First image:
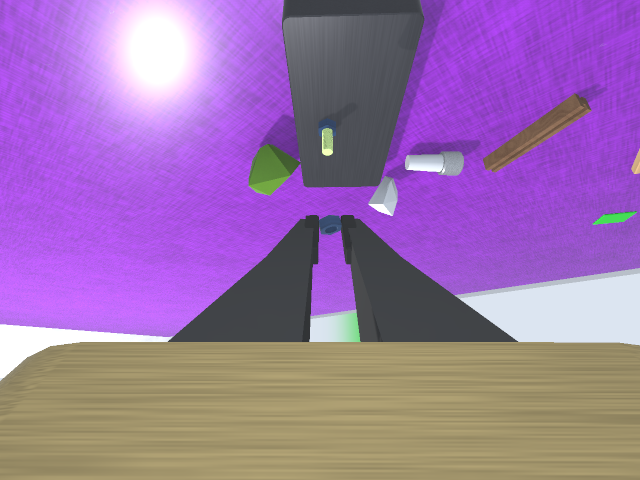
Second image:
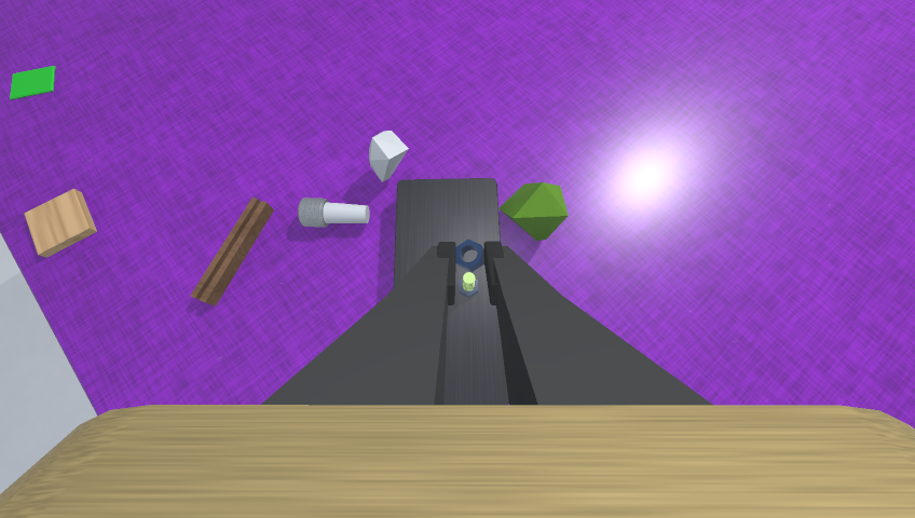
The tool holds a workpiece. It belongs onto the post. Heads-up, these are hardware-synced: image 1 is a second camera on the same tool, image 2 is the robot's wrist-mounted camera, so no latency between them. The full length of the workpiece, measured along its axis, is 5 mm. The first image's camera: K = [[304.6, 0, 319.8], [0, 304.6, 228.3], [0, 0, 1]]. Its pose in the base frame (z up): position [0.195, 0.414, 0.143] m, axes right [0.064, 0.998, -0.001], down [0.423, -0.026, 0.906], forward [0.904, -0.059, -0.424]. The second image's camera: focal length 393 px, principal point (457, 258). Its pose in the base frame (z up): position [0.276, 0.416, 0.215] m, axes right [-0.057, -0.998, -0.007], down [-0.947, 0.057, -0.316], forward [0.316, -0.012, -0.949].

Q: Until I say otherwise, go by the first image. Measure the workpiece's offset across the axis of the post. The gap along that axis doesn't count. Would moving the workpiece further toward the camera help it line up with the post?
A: No
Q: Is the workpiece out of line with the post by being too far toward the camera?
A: Yes
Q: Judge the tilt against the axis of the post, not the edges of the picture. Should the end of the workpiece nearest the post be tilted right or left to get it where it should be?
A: right
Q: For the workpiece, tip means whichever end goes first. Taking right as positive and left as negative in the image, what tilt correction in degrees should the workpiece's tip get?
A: 13°
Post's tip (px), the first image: (327, 152)
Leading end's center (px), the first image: (328, 220)
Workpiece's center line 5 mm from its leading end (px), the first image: (331, 229)
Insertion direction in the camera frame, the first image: [0.00, -0.91, 0.42]
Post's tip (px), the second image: (469, 277)
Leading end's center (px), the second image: (471, 258)
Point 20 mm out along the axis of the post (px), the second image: (470, 265)
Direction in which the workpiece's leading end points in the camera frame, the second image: [0.23, 0.30, 0.93]
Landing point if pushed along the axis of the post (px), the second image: (469, 287)
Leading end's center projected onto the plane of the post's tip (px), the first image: (327, 146)
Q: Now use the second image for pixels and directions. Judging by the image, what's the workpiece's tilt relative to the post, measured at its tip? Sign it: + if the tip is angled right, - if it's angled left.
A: 13°
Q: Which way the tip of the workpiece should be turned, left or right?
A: It should be turned to the left.
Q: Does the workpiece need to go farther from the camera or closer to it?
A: Farther from the camera, by 4.6 mm.
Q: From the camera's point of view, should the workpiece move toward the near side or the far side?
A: Toward the far side.
